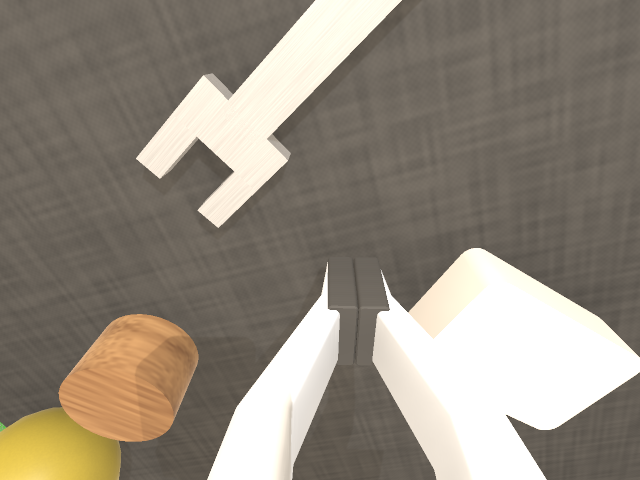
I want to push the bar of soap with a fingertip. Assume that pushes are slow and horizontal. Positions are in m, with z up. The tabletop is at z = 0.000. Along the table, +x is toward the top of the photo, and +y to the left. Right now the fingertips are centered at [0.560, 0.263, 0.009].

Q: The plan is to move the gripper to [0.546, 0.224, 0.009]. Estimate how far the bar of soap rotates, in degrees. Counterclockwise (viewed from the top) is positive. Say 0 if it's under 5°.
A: 0

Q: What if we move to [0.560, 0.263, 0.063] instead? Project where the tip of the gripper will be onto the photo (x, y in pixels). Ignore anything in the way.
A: [363, 408]

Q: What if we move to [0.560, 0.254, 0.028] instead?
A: [381, 316]

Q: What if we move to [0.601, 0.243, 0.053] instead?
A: [461, 248]

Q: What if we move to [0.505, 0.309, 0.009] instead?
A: [247, 379]

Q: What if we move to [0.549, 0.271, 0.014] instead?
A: [330, 314]

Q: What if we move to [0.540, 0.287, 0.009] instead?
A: [292, 322]
